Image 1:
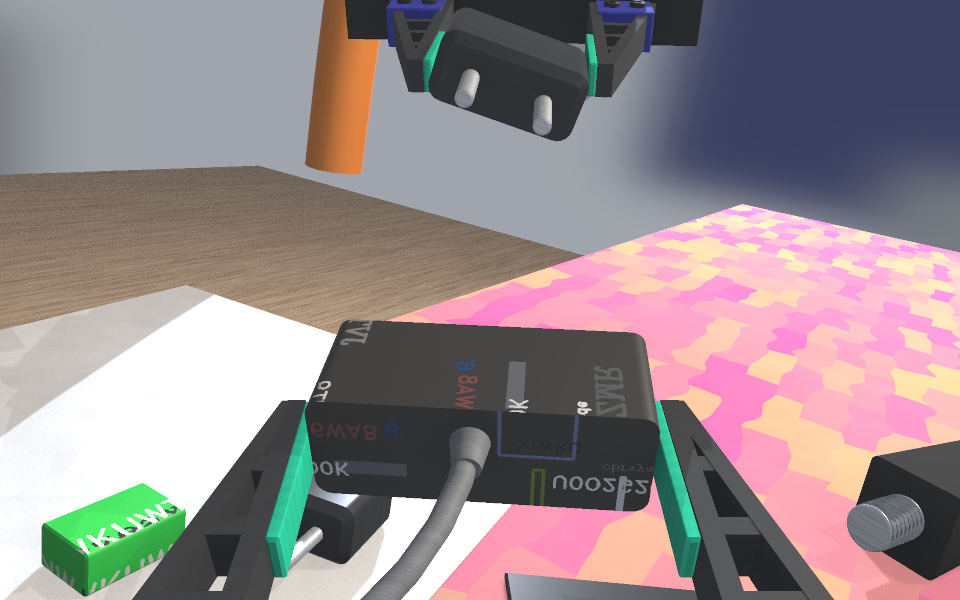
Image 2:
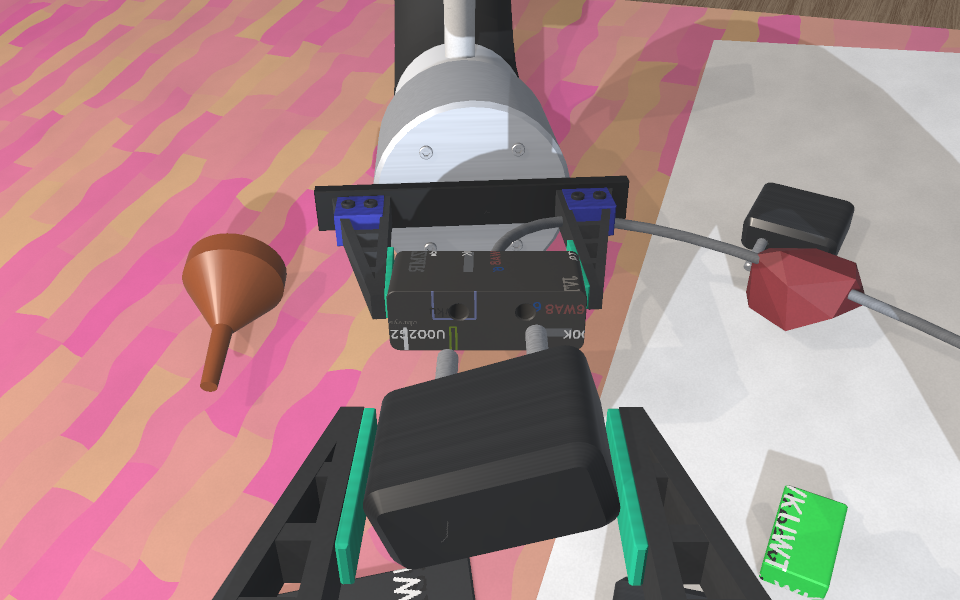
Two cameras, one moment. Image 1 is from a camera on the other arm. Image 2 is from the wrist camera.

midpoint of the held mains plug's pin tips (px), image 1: (503, 113)
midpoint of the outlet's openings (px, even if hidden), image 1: (482, 355)
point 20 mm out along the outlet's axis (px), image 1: (490, 298)
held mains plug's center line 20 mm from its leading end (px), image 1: (507, 87)
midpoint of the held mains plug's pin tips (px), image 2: (491, 344)
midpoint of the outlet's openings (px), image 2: (492, 312)
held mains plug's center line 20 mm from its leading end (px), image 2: (491, 407)
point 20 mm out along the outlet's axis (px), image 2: (492, 353)
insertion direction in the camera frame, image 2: [0.01, -0.52, 0.85]
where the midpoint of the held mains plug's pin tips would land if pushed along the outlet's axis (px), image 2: (491, 223)
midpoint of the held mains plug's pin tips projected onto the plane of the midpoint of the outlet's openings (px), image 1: (483, 222)
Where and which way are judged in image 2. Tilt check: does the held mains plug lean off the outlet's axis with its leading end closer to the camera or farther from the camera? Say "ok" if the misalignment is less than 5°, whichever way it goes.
ok
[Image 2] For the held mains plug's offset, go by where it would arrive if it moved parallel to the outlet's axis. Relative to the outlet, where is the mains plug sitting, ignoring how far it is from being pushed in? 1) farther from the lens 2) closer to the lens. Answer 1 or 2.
2
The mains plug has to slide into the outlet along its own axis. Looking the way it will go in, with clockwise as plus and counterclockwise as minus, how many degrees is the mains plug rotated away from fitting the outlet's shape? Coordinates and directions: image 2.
-18°
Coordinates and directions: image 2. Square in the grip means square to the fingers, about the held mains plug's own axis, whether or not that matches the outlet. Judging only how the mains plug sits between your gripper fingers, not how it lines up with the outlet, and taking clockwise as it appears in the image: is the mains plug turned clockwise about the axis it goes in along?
No
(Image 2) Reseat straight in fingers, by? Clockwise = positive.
+18°
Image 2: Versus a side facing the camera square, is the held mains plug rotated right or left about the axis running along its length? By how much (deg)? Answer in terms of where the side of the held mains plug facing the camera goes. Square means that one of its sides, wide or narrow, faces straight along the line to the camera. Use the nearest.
18° left
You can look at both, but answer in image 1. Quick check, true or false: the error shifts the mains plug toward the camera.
True
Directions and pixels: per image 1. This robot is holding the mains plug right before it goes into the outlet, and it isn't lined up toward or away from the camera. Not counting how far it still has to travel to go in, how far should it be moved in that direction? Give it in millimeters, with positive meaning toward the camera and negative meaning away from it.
-28 mm
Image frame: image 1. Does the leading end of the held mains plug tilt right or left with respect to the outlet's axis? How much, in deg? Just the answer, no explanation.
0°
